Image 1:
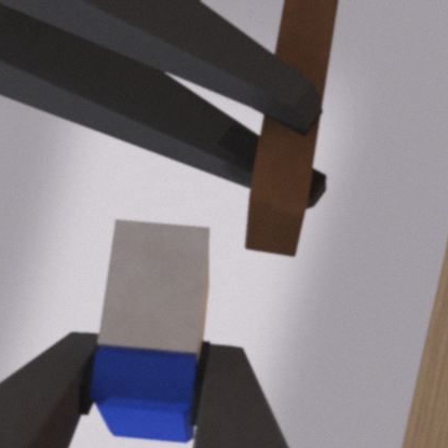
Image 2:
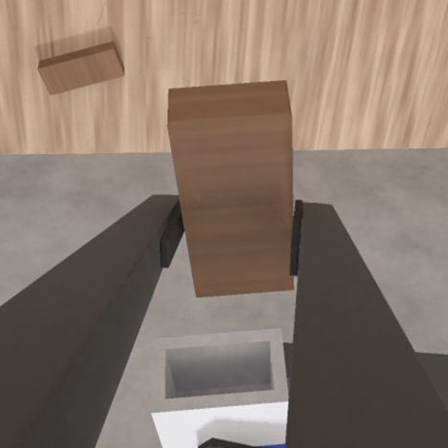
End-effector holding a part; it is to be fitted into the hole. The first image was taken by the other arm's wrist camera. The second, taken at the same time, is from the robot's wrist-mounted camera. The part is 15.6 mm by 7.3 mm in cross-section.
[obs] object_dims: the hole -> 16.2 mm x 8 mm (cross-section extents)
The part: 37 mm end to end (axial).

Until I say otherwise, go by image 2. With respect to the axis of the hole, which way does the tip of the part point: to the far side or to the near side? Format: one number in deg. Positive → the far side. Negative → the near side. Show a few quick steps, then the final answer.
Tip at (243, 276)
30 mm back along its center line: (232, 141)
If it were straight, that would be at (234, 154)
The difference has a component of 13.6 px to the far side
At about 5.62 px/mm, that's 13.6 / 5.62 = 2.4 mm
Its tail end leans asin(2.4 / 30) = 5° that way, so its tip points to the near side
So: -5
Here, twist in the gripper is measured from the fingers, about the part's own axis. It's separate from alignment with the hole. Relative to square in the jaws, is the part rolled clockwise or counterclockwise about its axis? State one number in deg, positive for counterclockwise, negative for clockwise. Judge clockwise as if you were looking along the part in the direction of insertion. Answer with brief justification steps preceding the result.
Across its tip, its midline runs from (195, 280) to (291, 272)
Square in the fingers, that would run from (196, 274) to (292, 278)
So it's rolled about 9° counterclockwise
So: 9
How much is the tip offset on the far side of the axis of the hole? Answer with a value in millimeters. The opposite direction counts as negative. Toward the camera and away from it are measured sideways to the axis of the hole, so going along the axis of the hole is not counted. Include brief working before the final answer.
Image 2: tip at (243, 276), hole at (218, 369)
Image 1: tip at (273, 230), hole at (166, 255)
Let g be the gap along the axis, d the offset away from image 2's camera, and s the offset to the right in image 2
s ≈ 5.4 mm
In image 2 it looks 13.6 mm out along the axis: 0.43 g + 0.9 d - 0.05 s = 13.6
In image 1 it looks 5.0 mm out along the axis: 0.92 g + 0.02 d + 0.39 s = 5.0
Solving: g = 2.8 mm, d = 14.1 mm
So: 14.1
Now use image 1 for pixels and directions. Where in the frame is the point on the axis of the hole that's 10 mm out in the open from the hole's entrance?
(173, 190)
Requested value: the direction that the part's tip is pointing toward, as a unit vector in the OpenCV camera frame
[-0.18, 0.93, -0.33]
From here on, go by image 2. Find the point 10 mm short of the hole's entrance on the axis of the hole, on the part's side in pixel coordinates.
(214, 337)
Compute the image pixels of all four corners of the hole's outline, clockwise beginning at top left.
(165, 349), (269, 340), (274, 389), (165, 399)
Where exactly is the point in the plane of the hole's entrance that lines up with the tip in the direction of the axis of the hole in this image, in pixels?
(244, 285)
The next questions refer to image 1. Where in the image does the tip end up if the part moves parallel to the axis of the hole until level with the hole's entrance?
(271, 249)
